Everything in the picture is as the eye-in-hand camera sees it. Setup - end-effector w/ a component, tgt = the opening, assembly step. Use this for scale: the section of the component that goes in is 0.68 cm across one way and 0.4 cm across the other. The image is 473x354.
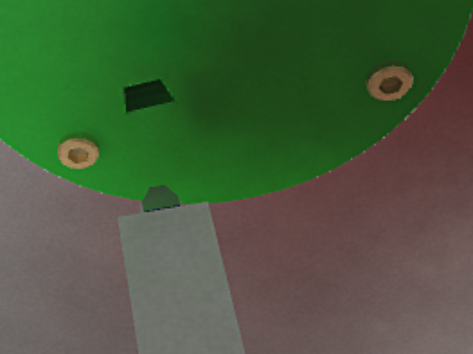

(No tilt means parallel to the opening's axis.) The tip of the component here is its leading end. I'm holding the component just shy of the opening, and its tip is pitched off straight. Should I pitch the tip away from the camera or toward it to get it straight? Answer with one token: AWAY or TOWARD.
AWAY
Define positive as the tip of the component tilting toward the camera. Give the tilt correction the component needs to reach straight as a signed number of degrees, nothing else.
-3
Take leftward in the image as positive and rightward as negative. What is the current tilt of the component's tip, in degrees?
7°
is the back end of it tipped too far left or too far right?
right
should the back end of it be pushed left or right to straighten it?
left
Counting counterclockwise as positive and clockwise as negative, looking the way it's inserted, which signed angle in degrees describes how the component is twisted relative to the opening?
-9°
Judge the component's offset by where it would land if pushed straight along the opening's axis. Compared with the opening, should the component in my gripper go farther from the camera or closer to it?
It should go closer to the camera.
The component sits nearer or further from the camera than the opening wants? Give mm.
Further, 4.2 mm.
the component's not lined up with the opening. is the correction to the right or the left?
to the left
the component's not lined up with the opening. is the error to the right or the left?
to the right
